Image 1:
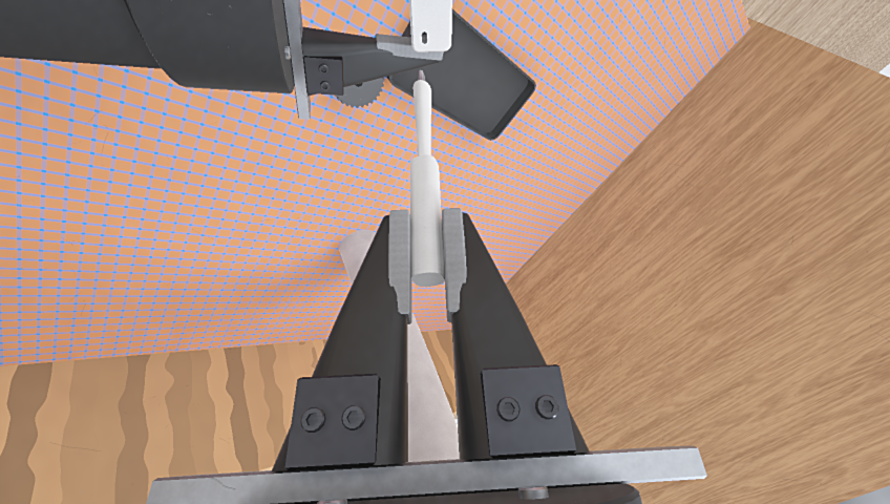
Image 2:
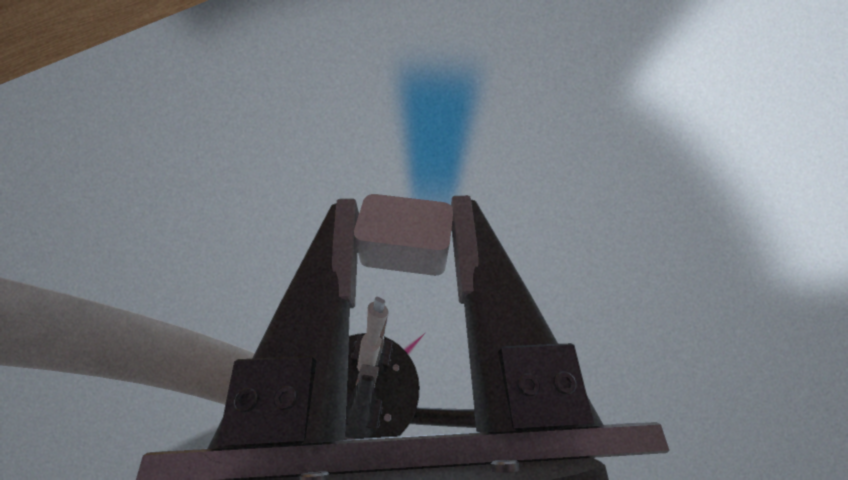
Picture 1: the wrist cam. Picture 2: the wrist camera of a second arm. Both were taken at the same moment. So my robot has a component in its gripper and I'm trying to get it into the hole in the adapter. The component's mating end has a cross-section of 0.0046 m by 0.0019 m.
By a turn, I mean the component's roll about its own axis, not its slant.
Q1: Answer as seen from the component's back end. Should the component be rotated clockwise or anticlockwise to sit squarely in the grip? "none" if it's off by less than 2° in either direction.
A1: Clockwise

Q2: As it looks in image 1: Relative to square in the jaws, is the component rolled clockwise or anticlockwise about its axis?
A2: Anticlockwise

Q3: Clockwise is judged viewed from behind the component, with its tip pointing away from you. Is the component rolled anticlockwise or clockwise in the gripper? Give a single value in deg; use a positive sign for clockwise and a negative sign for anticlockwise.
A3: -18

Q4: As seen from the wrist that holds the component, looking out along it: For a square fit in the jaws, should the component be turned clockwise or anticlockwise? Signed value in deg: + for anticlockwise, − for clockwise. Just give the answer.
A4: -18
